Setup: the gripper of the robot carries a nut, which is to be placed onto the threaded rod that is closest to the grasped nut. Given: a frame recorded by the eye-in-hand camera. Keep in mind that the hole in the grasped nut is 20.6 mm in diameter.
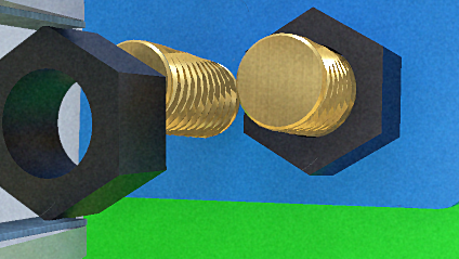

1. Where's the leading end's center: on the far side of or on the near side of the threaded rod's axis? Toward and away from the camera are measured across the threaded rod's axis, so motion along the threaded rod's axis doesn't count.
far side
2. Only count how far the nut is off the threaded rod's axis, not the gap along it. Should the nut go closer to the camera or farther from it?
Closer
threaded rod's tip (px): (130, 84)
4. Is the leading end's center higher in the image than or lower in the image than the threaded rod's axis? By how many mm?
9.2 mm lower
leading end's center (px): (99, 123)
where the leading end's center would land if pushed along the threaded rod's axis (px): (118, 125)
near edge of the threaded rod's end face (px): (167, 89)
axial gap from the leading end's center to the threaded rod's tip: 7.2 mm
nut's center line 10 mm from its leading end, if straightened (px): (69, 120)
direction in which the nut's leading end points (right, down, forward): [0.38, -0.03, 0.92]
